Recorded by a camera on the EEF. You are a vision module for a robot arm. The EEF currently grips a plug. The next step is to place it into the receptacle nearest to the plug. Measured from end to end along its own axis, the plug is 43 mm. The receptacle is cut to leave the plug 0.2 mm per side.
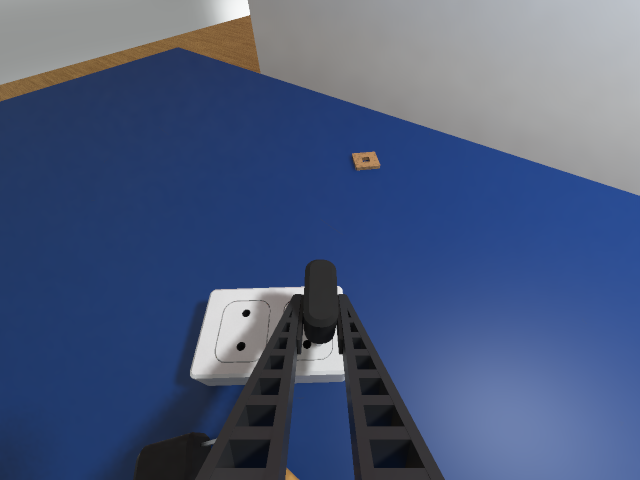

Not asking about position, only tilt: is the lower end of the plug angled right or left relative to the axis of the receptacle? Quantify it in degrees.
3 degrees left

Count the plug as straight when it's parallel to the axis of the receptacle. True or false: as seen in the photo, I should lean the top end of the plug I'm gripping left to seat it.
True

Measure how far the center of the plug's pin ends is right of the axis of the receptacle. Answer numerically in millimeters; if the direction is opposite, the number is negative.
+7

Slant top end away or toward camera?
toward

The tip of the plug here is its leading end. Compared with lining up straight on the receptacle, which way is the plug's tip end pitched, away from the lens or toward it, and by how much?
Toward the lens, 2°

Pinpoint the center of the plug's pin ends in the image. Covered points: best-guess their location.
(318, 325)

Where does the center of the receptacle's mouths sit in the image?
(307, 327)

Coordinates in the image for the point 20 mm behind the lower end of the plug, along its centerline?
(319, 310)

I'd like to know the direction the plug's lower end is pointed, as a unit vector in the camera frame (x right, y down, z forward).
[-0.03, 0.65, 0.76]

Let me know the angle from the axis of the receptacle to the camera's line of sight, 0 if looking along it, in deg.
20

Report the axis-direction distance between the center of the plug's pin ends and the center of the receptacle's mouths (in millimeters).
1

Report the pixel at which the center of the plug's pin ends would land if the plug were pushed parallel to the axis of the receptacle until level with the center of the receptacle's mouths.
(318, 326)

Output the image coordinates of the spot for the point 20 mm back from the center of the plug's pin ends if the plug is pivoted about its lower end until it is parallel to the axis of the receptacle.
(317, 311)
